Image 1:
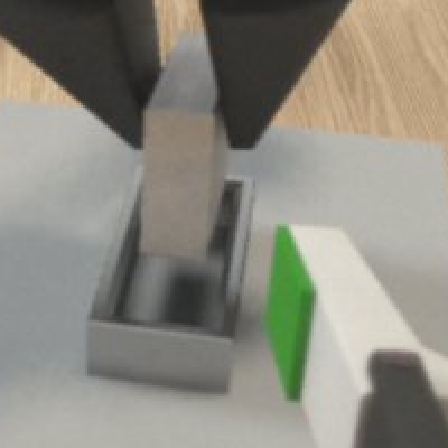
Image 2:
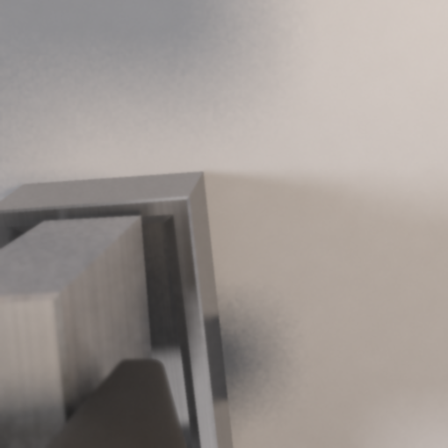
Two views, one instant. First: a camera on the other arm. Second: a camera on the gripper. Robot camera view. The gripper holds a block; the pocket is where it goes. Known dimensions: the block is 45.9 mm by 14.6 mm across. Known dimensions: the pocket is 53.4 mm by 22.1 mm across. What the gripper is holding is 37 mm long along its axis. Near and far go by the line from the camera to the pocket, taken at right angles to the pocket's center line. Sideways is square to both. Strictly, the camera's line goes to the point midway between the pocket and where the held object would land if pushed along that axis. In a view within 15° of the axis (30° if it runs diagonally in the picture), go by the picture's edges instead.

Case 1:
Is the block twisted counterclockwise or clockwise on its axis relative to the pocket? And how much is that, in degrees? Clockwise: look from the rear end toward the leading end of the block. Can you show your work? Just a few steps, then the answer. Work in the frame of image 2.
Across its leading end, its midline runs from [62, 356] to [148, 350]
Matched to the pocket, that would run from [63, 357] to [148, 349]
So it's rolled about 1° clockwise
Answer: Clockwise, 1°
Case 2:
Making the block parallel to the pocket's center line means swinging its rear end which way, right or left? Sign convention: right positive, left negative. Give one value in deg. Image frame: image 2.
3
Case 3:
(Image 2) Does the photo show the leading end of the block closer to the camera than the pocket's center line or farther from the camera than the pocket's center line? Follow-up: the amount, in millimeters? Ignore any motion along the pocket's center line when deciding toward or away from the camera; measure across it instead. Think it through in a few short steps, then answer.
Image 2: leading end at [105, 353], pocket at [114, 377]
Image 1: leading end at [187, 208], pocket at [178, 242]
Let g be the gap along the axis, d the offset away from image 2's camera, and s the offset to the right in image 2
s ≈ -3.0 mm
In image 2 it looks -2.9 mm out along the axis: 0.55 g + 0.84 d + 0.02 s = -2.9
In image 1 it looks 8.4 mm out along the axis: 0.79 g - 0.48 d - 0.37 s = 8.4
Solving: g = 5.1 mm, d = -6.7 mm
Answer: Closer, 6.7 mm
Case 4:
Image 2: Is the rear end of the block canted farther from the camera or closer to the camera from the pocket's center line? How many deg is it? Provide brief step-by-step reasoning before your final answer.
If it were straight, the block would be seen about 32° from end-on
It's seen about 28° from end-on
Its rear end leans 32 - 28 = 4° closer to the camera, so its leading end points farther from the camera
Answer: Closer, 4°
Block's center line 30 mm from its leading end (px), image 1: [193, 94]
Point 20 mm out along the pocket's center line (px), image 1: [181, 172]
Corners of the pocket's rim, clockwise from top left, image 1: [150, 175], [235, 185], [212, 323], [112, 310]
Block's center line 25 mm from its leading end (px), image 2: [48, 436]
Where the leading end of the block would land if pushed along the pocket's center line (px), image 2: [114, 338]
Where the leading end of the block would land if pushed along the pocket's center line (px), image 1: [186, 225]
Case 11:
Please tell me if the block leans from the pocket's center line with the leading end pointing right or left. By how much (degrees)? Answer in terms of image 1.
0°
